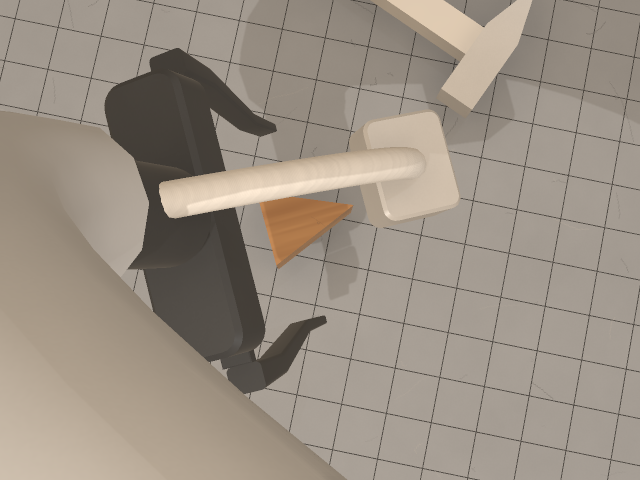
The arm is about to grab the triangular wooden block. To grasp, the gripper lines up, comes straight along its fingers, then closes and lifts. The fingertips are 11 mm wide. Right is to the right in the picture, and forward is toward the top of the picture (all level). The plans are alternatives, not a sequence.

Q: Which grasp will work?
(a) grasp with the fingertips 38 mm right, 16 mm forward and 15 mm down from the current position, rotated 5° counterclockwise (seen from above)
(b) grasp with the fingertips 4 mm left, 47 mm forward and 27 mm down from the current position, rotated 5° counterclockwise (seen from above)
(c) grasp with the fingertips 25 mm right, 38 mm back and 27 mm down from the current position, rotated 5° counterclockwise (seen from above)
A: (a)

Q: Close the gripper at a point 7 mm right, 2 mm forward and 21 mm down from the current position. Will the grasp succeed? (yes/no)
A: yes

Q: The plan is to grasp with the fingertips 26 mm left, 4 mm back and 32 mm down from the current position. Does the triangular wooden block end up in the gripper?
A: No.
